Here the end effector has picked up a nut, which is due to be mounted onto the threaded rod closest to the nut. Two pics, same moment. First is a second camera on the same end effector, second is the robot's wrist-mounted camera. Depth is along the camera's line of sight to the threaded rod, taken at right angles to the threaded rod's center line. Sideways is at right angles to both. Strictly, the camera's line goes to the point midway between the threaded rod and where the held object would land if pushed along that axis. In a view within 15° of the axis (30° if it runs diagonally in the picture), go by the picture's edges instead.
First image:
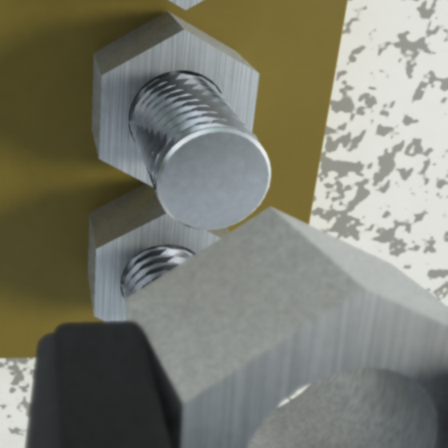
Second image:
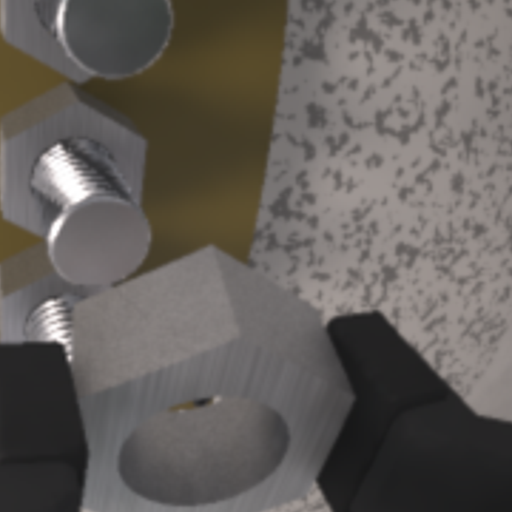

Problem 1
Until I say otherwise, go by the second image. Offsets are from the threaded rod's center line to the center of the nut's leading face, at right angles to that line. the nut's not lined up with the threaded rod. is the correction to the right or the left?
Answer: to the left
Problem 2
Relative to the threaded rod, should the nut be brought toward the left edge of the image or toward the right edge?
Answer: It should be brought toward the left edge.
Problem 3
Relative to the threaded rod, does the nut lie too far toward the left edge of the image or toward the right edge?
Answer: It lies too far toward the right edge.
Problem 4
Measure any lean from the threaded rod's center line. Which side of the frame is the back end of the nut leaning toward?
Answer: Left
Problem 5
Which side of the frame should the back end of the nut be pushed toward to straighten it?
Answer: Right
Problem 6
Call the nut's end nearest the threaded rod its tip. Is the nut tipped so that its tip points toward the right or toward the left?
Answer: Its tip points toward the right.
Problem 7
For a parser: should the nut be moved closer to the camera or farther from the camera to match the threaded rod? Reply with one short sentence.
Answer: It should be moved farther from the camera.
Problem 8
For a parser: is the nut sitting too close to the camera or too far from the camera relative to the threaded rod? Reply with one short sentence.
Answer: It is too close to the camera.
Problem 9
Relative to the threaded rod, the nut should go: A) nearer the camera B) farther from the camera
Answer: B
